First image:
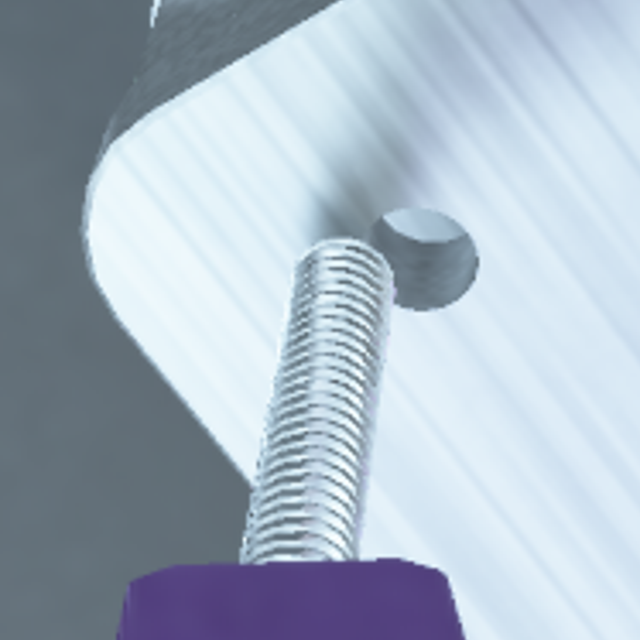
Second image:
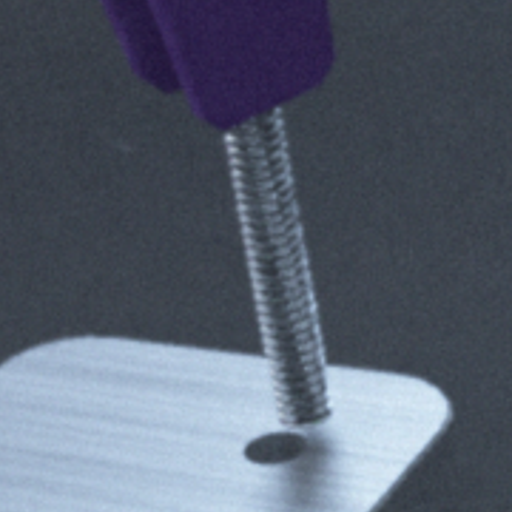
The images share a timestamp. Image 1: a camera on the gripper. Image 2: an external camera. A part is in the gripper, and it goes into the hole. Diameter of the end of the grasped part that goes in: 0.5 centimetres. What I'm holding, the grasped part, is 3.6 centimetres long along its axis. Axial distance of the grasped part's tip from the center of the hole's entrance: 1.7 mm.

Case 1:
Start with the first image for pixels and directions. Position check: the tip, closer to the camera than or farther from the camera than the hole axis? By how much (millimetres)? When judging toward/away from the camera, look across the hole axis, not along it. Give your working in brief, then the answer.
The first image: tip at (343, 279), hole at (418, 259)
The second image: tip at (306, 416), hole at (275, 447)
Let g be the gap along the axis, d the offset away from the first image's camera, and s the offset to the right in the first image
s ≈ -3.3 mm
In the first image it looks 1.6 mm out along the axis: 0.51 g + 0.86 d + 0.02 s = 1.6
In the second image it looks 2.2 mm out along the axis: 0.87 g + 0.48 d - 0.11 s = 2.2
Solving: g = 1.5 mm, d = 1.0 mm
Answer: Farther, 1.0 mm
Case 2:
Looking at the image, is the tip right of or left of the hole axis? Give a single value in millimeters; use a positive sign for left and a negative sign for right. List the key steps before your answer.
Tip at (343, 279), hole at (418, 259)
Gap along the axis ≈ 1.7 mm
Pushed straight in, it lands at (347, 262)
Its miss has a component of 70.0 px left
Scale that way ≈ 21.3 px/mm
Offset = 70.0 / 21.3 = 3.3 mm
Answer: 3.3
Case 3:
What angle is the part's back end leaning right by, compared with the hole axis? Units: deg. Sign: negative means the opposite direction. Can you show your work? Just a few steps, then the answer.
Tip at (343, 279)
20 mm back along its center line: (305, 523)
If it were straight, that would be at (292, 523)
The difference has a component of 12.6 px right
At about 23.91 px/mm, that's 12.6 / 23.91 = 0.5 mm
Its back end leans asin(0.5 / 20) = 1° that way, so its tip points left
Answer: 1
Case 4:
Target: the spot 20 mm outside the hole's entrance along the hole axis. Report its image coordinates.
(376, 499)
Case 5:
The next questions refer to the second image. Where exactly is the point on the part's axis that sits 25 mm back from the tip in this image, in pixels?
(258, 156)
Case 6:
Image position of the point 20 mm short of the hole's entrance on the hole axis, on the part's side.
(242, 239)
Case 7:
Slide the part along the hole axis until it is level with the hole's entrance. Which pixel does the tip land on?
(308, 433)
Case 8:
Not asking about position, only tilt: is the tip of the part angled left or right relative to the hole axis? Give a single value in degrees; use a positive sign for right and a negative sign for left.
1
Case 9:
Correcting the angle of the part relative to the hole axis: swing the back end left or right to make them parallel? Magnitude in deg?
Right, 1 degree
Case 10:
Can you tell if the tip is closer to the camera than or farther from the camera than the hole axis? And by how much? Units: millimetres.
Farther, 1.6 mm
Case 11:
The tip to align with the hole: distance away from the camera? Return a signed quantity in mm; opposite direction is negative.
-1.6
